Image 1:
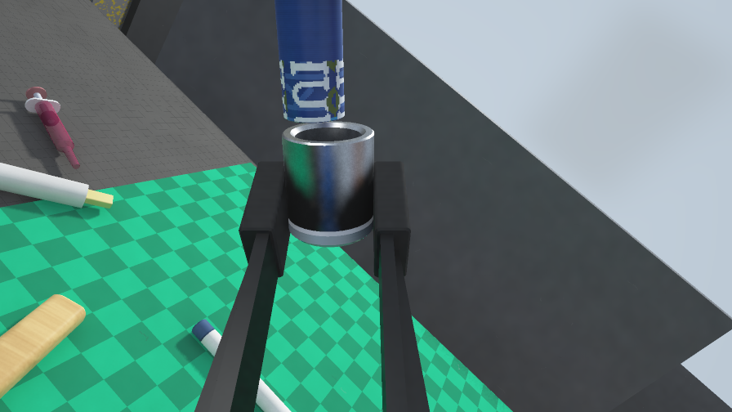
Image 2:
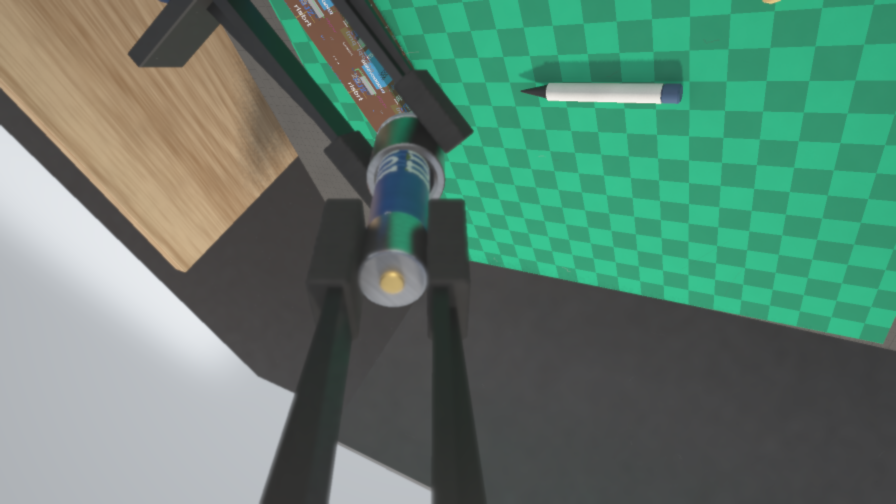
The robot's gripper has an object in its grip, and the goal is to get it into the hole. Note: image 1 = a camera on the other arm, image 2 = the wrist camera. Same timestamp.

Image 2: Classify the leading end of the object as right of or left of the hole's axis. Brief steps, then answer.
Leading end at (403, 173), hole at (406, 181)
Gap along the axis ≈ 4.4 mm
Pushed straight in, it lands at (404, 166)
Its miss has a component of 2.9 px left
Scale that way ≈ 3.48 px/mm
Offset = 2.9 / 3.48 = 0.8 mm
Answer: left
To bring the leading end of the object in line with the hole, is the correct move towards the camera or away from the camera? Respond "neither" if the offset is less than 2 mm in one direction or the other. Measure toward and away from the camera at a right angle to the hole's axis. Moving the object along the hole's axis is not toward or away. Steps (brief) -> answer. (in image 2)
Image 2: leading end at (403, 173), hole at (406, 181)
Image 1: leading end at (314, 116), hole at (328, 131)
Let g be the gap along the axis, d the offset away from image 2's camera, and s the offset to the right in image 2
s ≈ -0.8 mm
In image 2 it looks -2.1 mm out along the axis: 0.45 g + 0.89 d + 0.01 s = -2.1
In image 1 it looks 3.4 mm out along the axis: 0.97 g + 0.14 d + 0.2 s = 3.4
Solving: g = 4.3 mm, d = -4.5 mm
Answer: away
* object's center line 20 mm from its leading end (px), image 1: (309, 25)
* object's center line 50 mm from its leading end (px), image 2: (392, 280)
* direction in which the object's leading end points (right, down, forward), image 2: [-0.02, -0.55, 0.83]
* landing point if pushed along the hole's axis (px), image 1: (315, 135)
